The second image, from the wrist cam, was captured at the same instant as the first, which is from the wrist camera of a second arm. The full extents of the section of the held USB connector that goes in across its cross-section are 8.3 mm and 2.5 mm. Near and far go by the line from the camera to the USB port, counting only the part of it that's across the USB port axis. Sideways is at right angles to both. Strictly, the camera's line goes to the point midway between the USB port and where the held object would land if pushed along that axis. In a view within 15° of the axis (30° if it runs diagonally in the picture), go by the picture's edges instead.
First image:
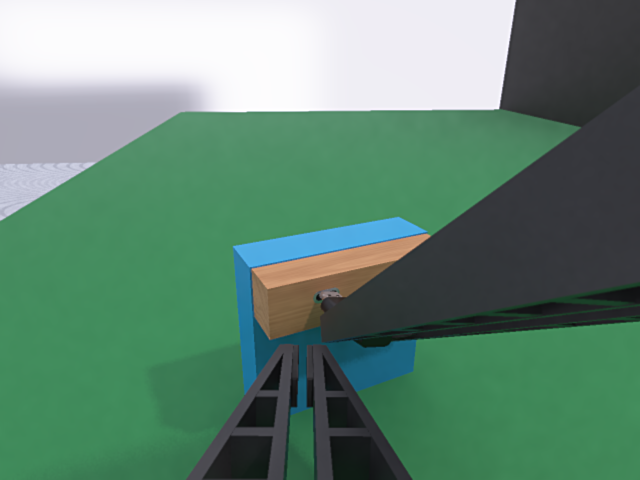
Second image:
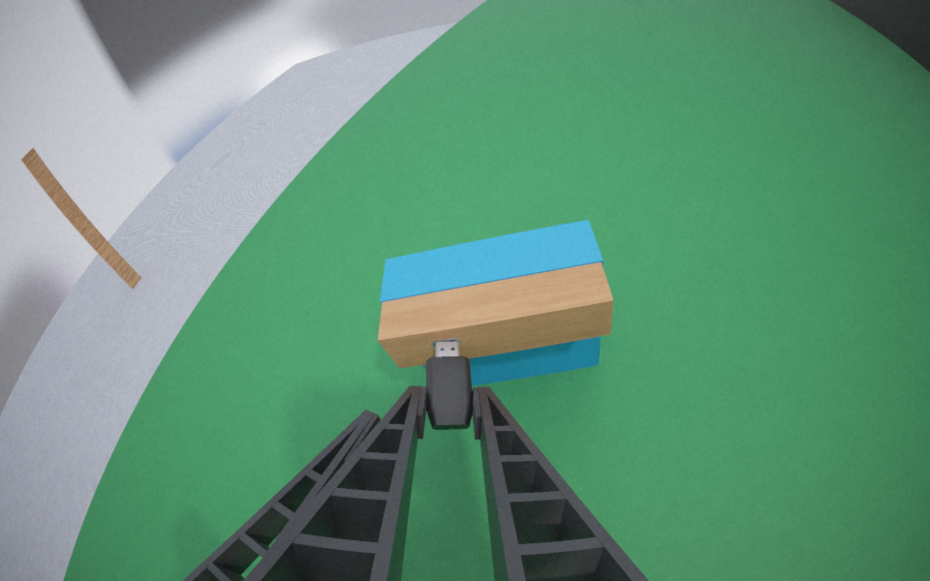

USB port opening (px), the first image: (326, 295)
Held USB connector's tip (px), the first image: (328, 294)
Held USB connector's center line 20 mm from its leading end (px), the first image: (357, 322)
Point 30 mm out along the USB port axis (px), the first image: (370, 338)
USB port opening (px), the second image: (445, 343)
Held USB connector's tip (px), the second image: (447, 342)
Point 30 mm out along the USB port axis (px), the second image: (445, 422)
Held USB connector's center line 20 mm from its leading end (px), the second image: (449, 394)
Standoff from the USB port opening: 0.3 mm
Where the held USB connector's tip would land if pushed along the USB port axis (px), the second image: (447, 342)
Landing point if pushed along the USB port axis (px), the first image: (328, 293)
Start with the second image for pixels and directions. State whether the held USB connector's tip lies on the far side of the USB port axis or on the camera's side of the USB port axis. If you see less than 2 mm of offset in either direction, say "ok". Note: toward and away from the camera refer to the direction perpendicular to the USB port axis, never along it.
ok
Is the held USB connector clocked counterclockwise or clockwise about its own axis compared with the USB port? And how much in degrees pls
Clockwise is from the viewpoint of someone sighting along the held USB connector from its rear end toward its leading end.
16° clockwise
